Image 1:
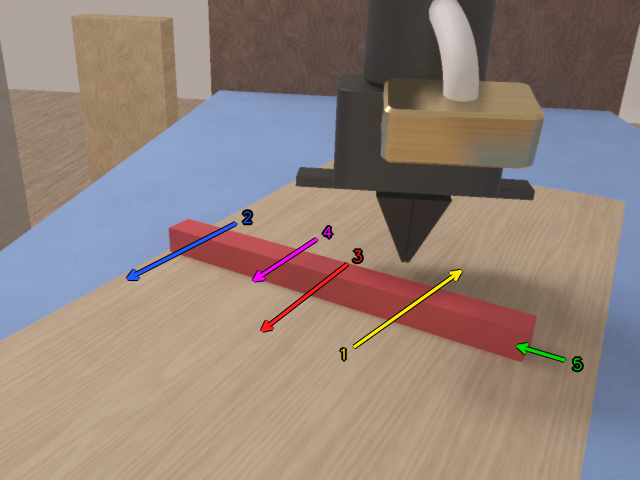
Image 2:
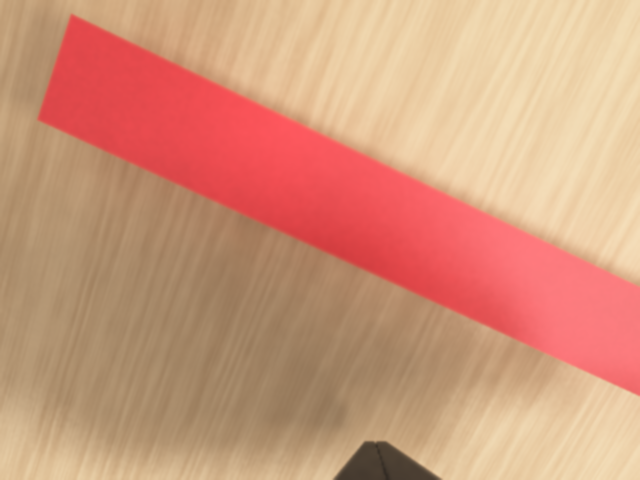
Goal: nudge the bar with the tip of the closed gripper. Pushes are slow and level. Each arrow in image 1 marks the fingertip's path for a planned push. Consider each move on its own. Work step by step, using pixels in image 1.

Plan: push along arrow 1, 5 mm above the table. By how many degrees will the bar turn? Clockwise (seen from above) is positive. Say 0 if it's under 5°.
Center of mass: (329, 279)
Path: (354, 346) to (459, 271)
Looking along the push, its line passes 45 mm right of the center of mass.
Pushing on the right turns it counterclockwise.
Answer: -33

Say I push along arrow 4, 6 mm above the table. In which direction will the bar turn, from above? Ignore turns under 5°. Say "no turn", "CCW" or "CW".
Center of mass: (329, 279)
Path: (315, 239) to (254, 279)
Looking along the push, its line passes 34 mm right of the center of mass.
Pushing on the right turns it counterclockwise.
Answer: CCW
